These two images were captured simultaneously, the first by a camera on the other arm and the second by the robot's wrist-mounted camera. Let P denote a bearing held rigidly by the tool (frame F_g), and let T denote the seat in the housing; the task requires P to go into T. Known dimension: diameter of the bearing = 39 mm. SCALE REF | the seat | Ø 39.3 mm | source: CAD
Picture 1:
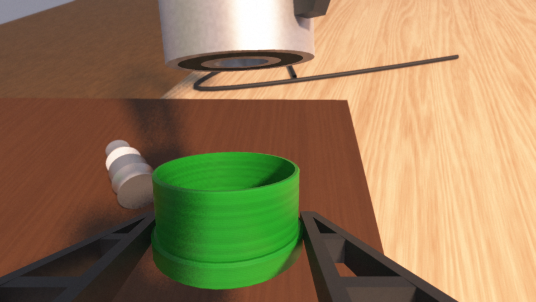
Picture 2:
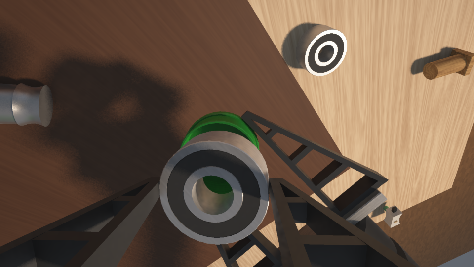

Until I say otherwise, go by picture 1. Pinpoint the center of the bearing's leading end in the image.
(241, 63)
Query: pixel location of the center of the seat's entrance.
(227, 167)
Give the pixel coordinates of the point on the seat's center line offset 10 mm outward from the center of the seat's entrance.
(226, 133)
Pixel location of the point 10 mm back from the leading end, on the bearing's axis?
(238, 23)
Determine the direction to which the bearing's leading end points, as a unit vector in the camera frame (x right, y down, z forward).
[0.06, 0.99, 0.16]
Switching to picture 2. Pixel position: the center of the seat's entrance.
(218, 160)
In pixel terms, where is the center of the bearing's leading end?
(220, 177)
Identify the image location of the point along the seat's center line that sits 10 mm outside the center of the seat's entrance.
(216, 166)
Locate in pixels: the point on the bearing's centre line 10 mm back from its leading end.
(215, 187)
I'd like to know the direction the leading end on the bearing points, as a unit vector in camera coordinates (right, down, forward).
[0.12, -0.22, 0.97]
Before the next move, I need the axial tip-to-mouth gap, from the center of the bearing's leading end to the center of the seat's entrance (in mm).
29.2
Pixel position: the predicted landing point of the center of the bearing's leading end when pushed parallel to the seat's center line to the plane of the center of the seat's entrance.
(225, 155)
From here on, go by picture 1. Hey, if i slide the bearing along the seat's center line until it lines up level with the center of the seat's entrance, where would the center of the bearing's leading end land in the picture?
(243, 167)
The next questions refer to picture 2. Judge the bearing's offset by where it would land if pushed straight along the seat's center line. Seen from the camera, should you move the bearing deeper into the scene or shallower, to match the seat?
Deeper
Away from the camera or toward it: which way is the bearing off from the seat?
toward
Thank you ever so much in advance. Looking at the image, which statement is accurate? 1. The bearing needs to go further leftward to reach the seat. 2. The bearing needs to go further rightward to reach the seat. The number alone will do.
1
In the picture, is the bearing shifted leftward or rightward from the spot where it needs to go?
It's shifted rightward.
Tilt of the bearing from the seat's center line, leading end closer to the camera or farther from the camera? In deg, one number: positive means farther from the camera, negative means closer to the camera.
-1
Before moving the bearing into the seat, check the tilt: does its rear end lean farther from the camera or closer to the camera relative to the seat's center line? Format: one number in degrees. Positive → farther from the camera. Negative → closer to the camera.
1
